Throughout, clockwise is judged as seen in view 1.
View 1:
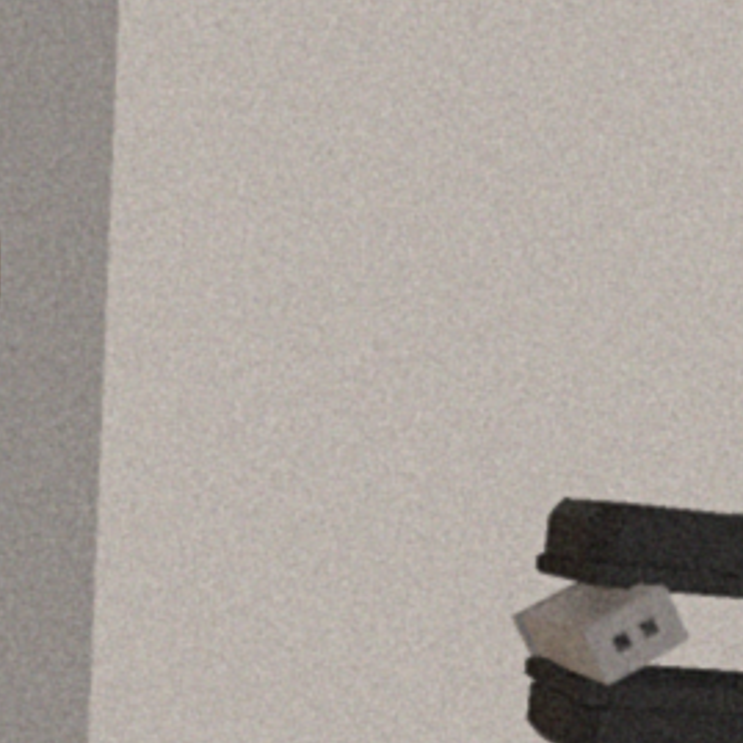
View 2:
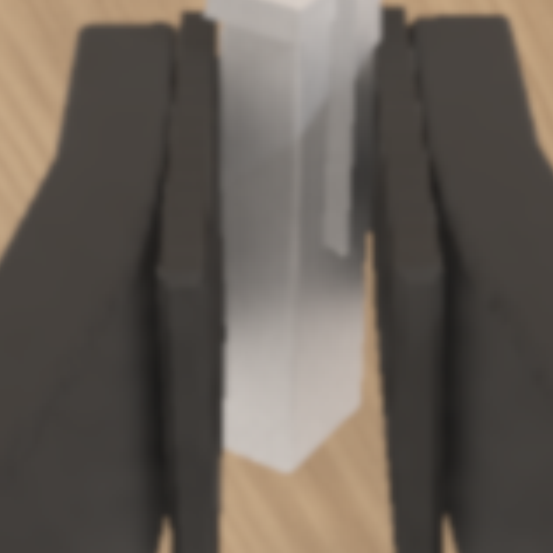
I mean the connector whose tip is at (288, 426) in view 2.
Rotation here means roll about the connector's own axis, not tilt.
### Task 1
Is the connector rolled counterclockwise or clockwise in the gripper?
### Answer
Counterclockwise
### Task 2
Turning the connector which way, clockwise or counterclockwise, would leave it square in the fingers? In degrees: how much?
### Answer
Clockwise, 32 degrees
